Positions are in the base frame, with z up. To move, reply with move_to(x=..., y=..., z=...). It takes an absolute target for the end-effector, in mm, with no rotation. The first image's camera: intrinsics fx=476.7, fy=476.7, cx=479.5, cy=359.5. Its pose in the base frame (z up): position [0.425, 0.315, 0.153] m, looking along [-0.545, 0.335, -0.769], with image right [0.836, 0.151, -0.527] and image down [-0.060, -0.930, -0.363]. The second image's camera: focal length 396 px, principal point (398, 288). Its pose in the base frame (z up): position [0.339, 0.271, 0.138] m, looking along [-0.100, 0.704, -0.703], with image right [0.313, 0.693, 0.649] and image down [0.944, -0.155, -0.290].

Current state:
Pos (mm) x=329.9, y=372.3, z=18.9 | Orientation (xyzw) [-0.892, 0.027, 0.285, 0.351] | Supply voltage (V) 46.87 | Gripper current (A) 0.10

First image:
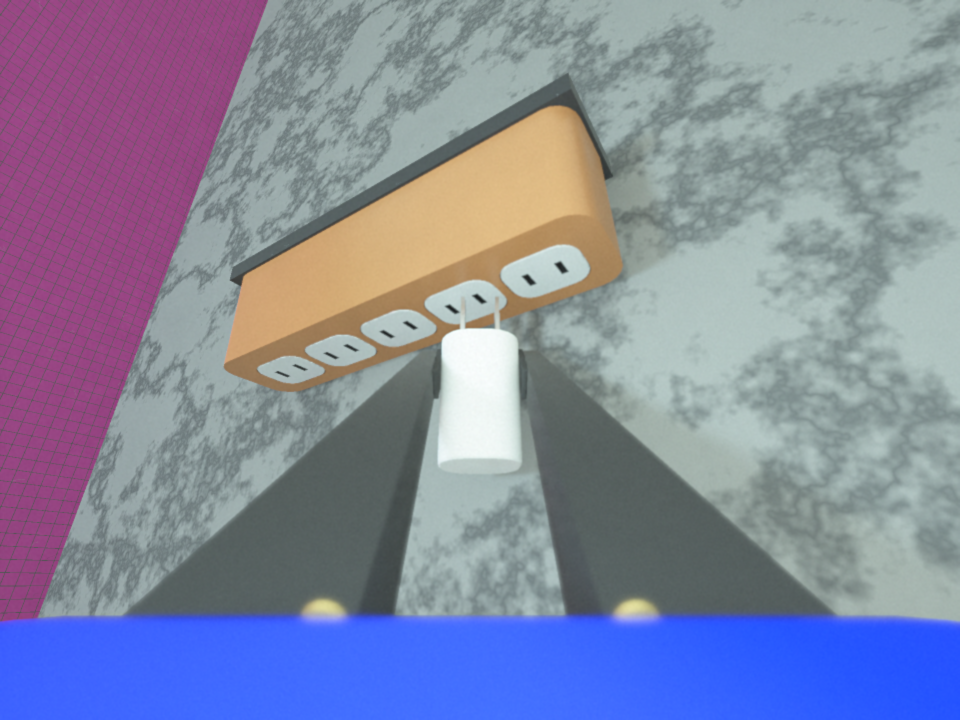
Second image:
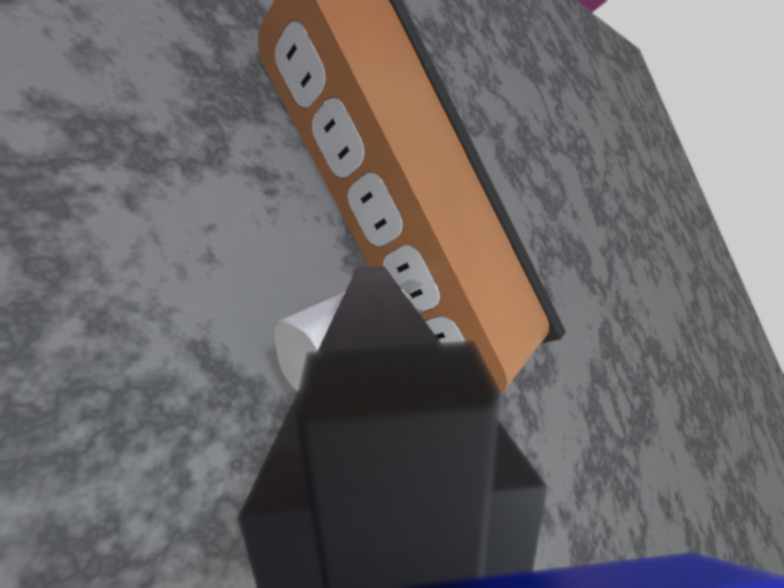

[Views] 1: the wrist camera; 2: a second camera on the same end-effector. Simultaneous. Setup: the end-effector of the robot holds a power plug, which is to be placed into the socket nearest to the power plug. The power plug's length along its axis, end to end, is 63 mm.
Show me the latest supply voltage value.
46.87 V
